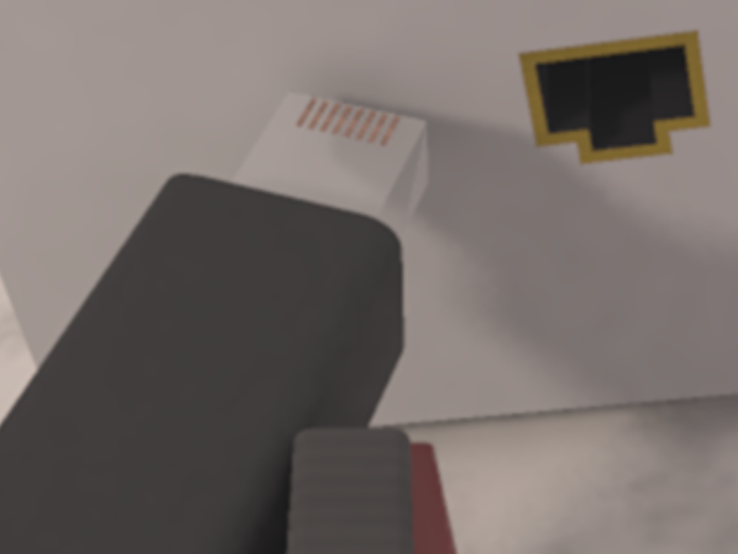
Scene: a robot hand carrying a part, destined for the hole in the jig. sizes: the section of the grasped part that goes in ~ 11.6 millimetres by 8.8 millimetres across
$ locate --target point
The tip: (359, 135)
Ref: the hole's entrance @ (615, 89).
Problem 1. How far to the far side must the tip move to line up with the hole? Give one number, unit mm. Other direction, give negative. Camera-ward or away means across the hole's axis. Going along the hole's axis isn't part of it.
-3.5
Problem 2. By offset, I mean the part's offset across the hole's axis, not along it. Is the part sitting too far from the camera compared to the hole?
Yes
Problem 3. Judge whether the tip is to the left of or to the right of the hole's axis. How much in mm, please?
20.1 mm left
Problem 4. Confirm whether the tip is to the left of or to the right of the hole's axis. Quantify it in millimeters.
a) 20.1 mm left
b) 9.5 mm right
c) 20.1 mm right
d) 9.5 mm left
a
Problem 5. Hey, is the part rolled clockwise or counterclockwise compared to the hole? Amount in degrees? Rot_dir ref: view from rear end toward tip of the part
12° clockwise
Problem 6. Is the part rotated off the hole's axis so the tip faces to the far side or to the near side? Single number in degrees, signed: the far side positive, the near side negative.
-7
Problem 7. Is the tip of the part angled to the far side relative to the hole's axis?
No
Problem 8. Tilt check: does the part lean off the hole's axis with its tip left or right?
Right
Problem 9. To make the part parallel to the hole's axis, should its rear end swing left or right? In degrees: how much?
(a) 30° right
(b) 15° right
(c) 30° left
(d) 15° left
b
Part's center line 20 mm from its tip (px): (260, 311)
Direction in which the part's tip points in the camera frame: [0.35, -0.55, 0.76]
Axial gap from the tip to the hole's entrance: 3.7 mm
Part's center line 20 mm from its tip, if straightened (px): (331, 299)
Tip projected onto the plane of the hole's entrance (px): (363, 110)
